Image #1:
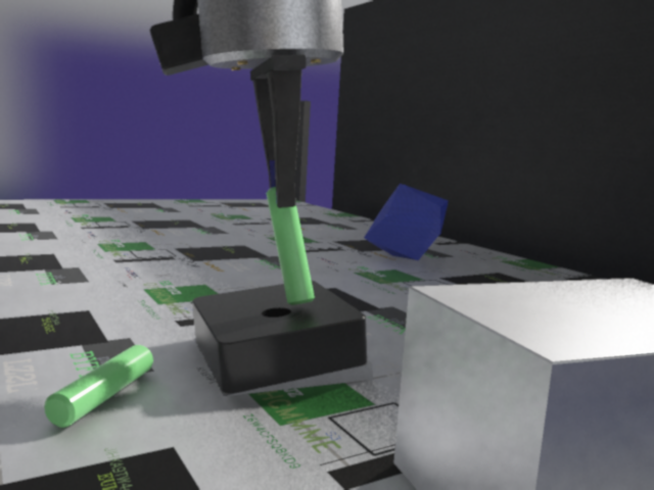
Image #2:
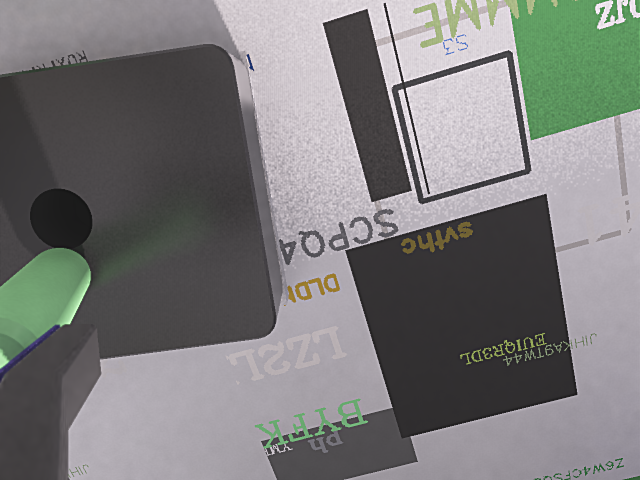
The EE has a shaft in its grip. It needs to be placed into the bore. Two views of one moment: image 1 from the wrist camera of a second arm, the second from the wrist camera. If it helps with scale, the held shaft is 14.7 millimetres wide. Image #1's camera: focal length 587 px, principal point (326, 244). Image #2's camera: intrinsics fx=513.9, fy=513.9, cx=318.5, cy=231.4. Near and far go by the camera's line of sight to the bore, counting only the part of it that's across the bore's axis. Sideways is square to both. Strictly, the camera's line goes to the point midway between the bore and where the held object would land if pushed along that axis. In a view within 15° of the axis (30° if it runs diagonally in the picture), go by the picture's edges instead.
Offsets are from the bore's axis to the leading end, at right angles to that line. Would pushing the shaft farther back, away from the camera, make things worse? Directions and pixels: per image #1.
Yes
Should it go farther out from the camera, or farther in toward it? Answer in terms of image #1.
Farther in toward the camera, 2 mm.
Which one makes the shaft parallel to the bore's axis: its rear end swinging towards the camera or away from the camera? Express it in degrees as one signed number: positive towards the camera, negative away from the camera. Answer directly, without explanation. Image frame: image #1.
17
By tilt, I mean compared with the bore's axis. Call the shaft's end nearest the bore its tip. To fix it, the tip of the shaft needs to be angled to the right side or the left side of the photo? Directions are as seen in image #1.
It needs to be angled to the left side.
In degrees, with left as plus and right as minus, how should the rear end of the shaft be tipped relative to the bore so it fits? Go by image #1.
-7°
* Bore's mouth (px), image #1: (276, 312)
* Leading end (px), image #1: (301, 303)
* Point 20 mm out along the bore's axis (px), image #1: (273, 276)
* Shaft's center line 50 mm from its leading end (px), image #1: (283, 213)
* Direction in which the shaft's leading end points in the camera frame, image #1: [0.20, 0.98, -0.07]
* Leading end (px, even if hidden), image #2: (60, 274)
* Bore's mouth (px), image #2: (61, 219)
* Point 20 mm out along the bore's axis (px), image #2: (17, 237)
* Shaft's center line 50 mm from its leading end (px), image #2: (11, 337)
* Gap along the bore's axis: 3 mm
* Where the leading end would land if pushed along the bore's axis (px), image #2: (66, 270)
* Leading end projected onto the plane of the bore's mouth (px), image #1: (301, 309)
